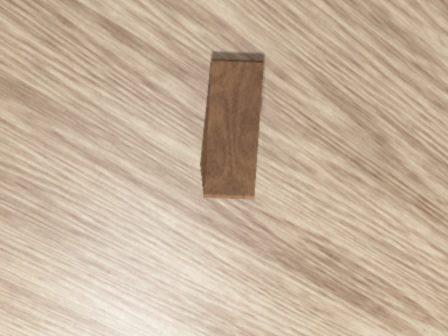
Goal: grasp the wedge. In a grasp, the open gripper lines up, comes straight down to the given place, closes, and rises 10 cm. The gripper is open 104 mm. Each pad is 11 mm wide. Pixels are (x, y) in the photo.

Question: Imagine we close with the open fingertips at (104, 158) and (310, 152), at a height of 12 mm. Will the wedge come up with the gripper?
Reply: Yes.
